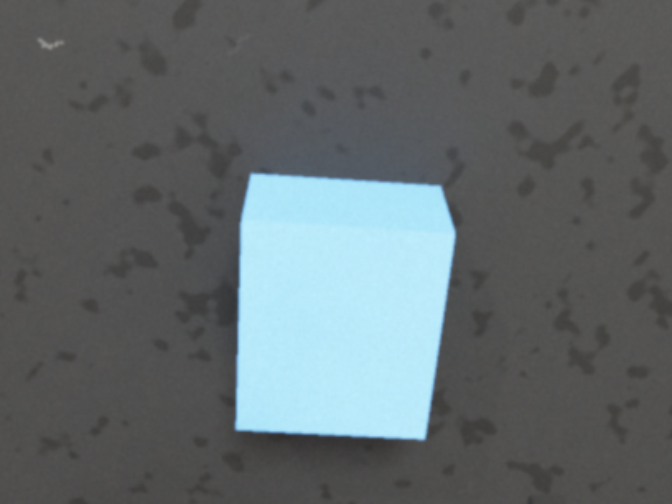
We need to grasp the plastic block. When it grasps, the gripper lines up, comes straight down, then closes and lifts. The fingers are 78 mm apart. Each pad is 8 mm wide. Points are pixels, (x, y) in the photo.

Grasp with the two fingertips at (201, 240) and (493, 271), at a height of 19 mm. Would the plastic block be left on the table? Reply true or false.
false
